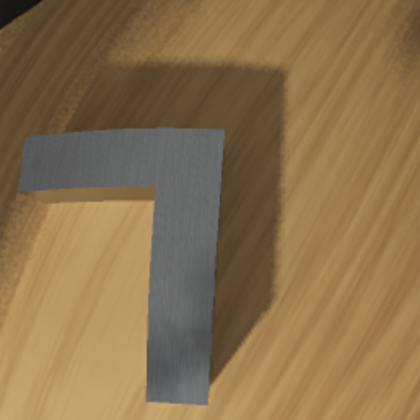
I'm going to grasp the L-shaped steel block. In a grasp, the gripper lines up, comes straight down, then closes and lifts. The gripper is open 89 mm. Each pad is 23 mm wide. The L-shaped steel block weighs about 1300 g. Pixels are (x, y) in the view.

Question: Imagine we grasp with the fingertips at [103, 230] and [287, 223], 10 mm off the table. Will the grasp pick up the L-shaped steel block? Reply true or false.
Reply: true
